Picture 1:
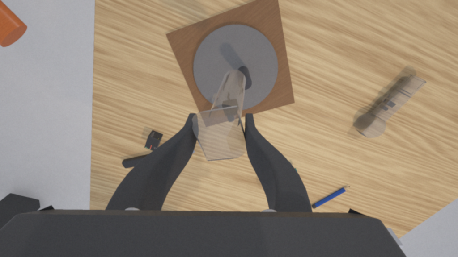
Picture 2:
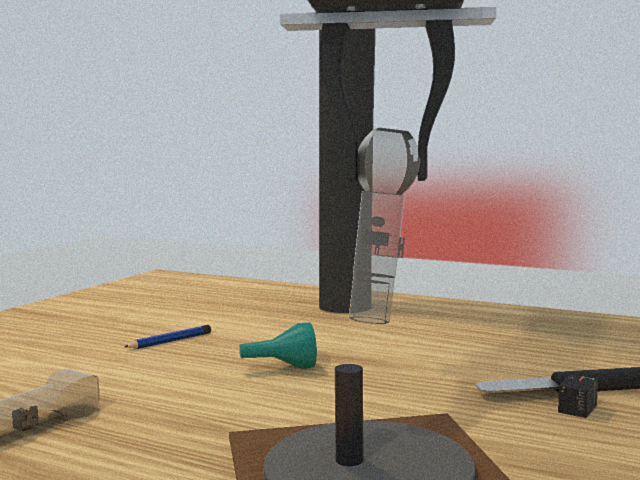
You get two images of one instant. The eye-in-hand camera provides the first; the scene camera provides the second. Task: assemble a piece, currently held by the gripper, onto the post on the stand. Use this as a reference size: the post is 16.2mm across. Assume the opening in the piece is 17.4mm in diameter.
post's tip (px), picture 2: x=348, y=368
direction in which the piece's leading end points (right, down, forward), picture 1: [0.13, -0.60, 0.79]
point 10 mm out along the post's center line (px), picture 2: x=348, y=351
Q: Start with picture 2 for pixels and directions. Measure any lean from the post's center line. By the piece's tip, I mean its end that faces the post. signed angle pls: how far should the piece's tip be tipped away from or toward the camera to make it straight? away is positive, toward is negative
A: +7°
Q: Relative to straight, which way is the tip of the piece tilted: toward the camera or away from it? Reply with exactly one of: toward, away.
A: toward
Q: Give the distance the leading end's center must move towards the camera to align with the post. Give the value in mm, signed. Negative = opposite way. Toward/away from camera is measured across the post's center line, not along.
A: -13.1
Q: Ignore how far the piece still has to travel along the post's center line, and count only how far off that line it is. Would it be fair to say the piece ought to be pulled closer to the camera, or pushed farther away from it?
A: pushed
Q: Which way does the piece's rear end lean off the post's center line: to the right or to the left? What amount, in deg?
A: right, 7°
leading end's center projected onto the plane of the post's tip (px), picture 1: x=234, y=72
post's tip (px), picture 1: x=245, y=83
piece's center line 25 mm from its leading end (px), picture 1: x=231, y=91
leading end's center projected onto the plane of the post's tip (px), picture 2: x=369, y=375
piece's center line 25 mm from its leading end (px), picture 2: x=374, y=274
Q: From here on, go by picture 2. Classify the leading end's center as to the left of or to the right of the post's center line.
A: right
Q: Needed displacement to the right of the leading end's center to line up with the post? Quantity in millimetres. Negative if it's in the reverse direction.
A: -11.5
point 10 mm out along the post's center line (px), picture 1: x=245, y=85
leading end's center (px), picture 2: x=369, y=320
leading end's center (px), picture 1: x=234, y=80
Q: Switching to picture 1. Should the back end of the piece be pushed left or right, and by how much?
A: Right, 7°
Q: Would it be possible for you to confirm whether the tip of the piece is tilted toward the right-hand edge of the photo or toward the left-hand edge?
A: It is tilted toward the right-hand edge.
